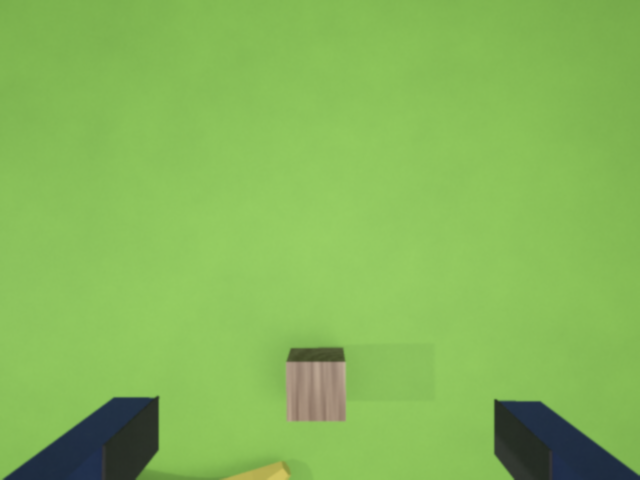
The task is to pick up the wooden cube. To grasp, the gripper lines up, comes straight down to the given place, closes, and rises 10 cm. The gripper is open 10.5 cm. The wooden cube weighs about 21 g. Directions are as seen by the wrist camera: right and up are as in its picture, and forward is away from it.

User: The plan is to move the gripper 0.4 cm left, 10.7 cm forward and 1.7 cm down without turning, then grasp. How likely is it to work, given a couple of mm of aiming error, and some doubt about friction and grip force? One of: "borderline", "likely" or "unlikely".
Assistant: borderline
